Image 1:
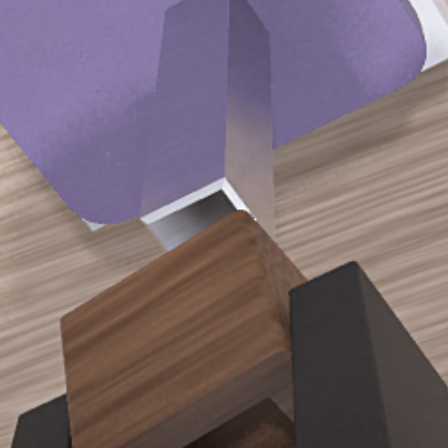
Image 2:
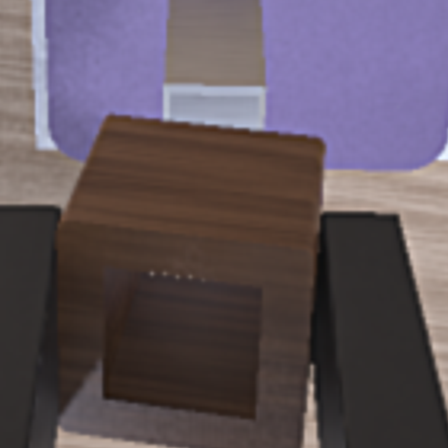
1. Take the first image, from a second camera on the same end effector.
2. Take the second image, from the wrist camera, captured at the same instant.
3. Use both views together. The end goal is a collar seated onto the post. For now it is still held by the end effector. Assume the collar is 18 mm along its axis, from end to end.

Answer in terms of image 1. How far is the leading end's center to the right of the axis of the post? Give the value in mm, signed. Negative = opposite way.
0

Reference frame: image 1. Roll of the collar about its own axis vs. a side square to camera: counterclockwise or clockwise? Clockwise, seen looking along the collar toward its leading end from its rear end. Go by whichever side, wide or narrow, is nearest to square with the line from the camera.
counterclockwise

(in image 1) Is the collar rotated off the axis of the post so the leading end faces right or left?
left

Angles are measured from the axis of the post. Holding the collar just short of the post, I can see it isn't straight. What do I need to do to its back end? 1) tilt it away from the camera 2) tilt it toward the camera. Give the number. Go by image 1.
2

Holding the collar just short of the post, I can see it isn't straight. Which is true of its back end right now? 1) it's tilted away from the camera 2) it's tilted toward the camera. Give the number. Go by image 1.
1

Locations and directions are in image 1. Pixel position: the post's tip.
[207, 236]

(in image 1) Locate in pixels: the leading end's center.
[206, 322]

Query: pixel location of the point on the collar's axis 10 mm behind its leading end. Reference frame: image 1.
[225, 400]

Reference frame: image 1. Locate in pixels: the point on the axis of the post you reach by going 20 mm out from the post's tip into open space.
[201, 370]

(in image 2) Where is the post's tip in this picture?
[213, 130]

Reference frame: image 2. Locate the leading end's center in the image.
[210, 221]

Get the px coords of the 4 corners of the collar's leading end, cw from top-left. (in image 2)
[103, 111], [326, 135], [314, 329], [101, 301]

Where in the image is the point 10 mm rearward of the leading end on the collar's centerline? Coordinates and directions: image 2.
[194, 284]

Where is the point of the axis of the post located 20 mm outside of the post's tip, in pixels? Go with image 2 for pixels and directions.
[214, 269]

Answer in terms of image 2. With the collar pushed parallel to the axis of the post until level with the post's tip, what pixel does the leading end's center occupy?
[210, 130]

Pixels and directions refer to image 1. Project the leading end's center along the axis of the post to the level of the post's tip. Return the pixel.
[210, 235]
